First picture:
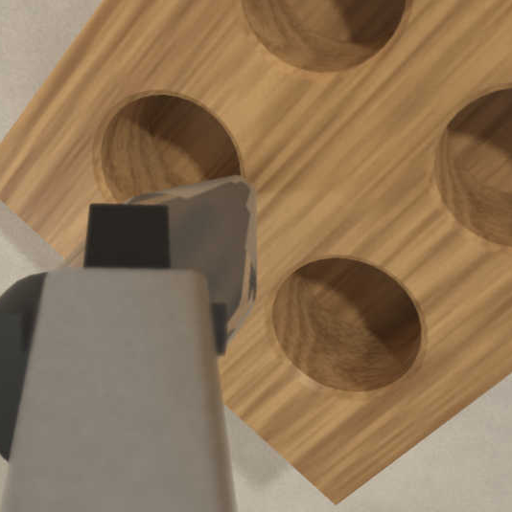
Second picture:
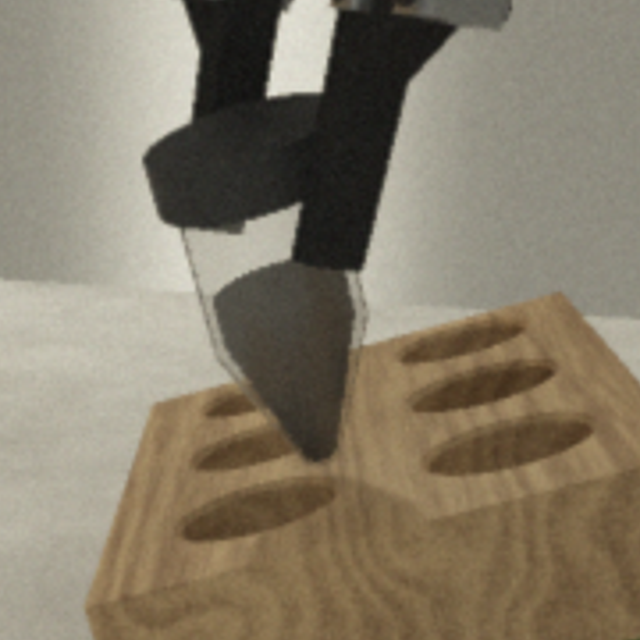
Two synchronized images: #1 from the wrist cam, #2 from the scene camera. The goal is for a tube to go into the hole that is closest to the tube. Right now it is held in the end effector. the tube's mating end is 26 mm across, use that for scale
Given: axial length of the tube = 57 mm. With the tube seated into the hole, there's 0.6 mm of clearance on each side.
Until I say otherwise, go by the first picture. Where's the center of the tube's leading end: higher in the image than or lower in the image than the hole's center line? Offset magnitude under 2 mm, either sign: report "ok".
ok

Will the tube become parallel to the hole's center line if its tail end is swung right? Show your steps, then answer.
Leading end at (239,191)
20 mm back along its center line: (188,254)
If it were straight, that would be at (200,238)
The difference has a component of 13.6 px left
At about 6.16 px/mm, that's 13.6 / 6.16 = 2.2 mm
Its tail end leans asin(2.2 / 20) = 6° that way, so its leading end points right
=> Yes

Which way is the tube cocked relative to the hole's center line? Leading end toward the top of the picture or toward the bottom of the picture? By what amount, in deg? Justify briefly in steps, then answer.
Leading end at (239,191)
20 mm back along its center line: (188,254)
If it were straight, that would be at (200,238)
The difference has a component of 19.2 px toward the bottom of the picture
At about 5.85 px/mm, that's 19.2 / 5.85 = 3.3 mm
Its tail end leans asin(3.3 / 20) = 9° that way, so its leading end points toward the top of the picture
=> Up, 9°

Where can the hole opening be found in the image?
(166,169)

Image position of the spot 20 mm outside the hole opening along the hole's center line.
(120,211)

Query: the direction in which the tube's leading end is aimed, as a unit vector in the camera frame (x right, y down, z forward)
[0.43, -0.47, 0.77]

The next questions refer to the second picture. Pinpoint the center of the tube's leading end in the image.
(321,457)

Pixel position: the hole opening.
(256,507)

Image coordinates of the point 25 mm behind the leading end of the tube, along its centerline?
(288,324)

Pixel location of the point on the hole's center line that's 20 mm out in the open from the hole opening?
(225,395)

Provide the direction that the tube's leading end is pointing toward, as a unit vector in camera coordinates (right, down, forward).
[0.28, 0.79, 0.54]

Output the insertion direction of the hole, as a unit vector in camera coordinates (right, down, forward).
[0.28, 0.89, 0.37]

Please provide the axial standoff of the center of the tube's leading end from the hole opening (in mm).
3.4 mm

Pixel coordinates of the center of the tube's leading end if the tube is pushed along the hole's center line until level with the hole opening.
(326,475)

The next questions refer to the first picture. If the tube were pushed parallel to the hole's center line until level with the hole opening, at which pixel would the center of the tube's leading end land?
(245,184)

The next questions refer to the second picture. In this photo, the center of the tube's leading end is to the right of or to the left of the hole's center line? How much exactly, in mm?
Right, 12.9 mm

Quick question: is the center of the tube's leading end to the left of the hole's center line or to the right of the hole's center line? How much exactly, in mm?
Right, 12.9 mm
